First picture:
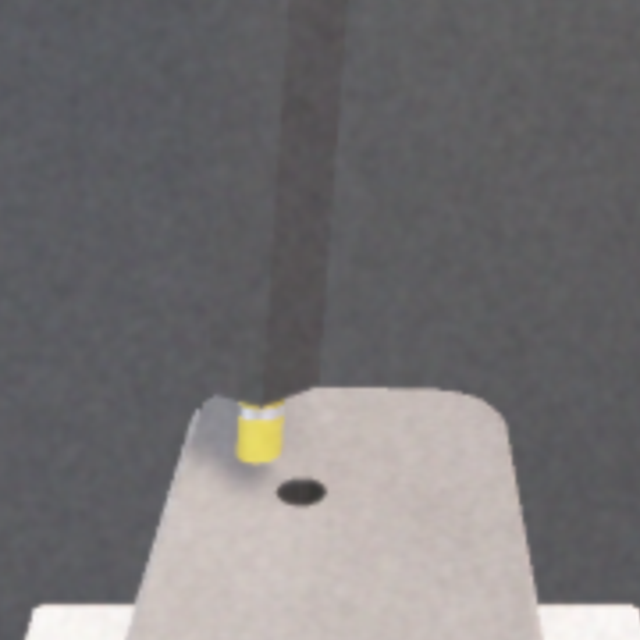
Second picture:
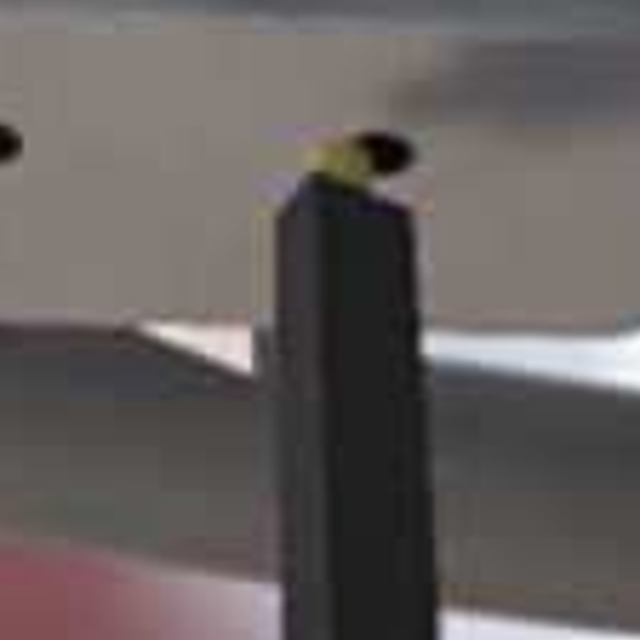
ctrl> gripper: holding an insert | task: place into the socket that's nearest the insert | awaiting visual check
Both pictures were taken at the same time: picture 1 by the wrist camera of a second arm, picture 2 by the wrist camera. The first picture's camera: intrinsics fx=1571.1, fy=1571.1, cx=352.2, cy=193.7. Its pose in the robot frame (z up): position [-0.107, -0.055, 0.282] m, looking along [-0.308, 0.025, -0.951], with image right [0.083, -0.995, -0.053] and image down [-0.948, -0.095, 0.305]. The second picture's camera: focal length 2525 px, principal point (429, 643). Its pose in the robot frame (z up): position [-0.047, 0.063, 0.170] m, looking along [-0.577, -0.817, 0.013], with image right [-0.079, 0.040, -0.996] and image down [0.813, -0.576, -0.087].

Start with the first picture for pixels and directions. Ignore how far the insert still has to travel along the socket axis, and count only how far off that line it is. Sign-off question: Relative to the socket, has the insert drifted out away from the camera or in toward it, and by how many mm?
In toward the camera, 2.0 mm
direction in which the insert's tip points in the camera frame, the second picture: [-0.05, -0.81, 0.59]
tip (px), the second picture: (341, 156)
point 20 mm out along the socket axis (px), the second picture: (364, 377)
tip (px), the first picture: (259, 455)
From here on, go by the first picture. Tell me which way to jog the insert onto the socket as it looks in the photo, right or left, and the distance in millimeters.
Right, 3.1 millimeters
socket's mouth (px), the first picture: (301, 492)
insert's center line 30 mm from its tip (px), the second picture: (357, 538)
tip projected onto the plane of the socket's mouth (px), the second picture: (344, 116)
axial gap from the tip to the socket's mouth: 3.9 mm
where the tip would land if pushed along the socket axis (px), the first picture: (259, 504)
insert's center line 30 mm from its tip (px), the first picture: (287, 41)
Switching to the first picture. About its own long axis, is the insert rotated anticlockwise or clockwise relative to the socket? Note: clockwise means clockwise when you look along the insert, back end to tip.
clockwise
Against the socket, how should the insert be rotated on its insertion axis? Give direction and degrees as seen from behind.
Anticlockwise 32°
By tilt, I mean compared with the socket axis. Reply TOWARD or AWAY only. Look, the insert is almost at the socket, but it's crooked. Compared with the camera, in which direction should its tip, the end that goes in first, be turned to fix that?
AWAY
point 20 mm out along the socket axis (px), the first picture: (303, 233)
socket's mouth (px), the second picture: (379, 154)
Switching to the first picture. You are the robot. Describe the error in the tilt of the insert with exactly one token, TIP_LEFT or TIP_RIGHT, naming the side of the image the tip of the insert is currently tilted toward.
TIP_LEFT
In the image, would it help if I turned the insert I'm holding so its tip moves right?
Yes
